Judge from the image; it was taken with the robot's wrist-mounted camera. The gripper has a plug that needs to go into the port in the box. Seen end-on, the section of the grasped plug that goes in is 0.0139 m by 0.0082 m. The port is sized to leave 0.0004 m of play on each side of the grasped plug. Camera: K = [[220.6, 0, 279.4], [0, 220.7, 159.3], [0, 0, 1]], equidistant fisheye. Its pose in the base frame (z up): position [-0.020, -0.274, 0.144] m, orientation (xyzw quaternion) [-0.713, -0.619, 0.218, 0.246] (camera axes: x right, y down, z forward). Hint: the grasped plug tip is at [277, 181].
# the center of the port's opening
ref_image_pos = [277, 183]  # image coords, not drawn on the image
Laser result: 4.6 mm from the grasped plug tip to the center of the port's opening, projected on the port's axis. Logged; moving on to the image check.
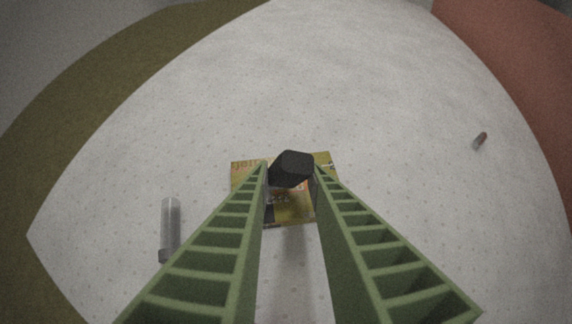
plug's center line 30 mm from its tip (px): [292, 167]
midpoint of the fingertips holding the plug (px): [287, 172]
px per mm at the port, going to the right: 1.4
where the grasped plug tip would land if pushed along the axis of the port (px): [277, 185]
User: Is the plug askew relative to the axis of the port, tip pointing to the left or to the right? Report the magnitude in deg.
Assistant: left, 18°
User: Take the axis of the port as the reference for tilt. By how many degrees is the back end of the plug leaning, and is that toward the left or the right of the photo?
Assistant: 18°, toward the right.
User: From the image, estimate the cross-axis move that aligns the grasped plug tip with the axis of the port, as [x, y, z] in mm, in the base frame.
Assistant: [-1.0, 0.1, 0.0]
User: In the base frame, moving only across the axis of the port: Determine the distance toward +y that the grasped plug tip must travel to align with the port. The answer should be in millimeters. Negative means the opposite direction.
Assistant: 0
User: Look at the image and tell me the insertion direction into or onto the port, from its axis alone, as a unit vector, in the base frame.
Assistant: [0.00, 0.00, -1.00]
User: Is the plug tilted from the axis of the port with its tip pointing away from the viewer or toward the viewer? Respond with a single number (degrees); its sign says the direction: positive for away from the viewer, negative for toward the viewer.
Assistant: +17
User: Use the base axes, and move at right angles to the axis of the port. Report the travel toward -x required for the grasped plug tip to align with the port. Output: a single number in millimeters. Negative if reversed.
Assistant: +1
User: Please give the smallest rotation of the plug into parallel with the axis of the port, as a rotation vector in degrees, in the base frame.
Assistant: [16, -19, 0]
